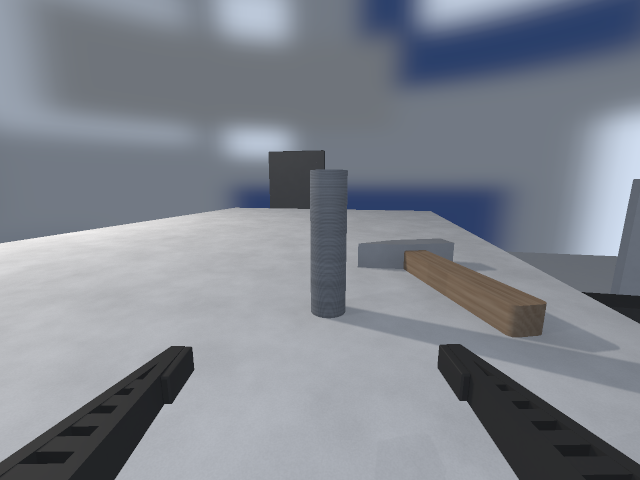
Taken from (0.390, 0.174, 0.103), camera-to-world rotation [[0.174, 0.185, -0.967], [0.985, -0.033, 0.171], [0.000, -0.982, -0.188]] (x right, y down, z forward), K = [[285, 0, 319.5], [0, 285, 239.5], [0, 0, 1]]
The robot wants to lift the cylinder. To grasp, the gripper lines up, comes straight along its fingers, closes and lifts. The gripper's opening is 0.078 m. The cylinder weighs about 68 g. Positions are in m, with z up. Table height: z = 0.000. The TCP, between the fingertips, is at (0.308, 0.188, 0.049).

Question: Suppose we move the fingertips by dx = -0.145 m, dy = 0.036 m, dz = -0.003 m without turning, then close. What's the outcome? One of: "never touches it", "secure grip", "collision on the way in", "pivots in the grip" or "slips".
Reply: secure grip

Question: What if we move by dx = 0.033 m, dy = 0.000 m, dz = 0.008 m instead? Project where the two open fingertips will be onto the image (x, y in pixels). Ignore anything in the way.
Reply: (148, 420) and (534, 416)

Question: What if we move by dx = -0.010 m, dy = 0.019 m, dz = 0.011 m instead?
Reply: (255, 308) and (473, 307)

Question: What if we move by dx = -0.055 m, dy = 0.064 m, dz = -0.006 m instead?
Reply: (343, 297) and (484, 296)

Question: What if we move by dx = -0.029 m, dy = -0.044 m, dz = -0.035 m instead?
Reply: (106, 404) and (295, 401)
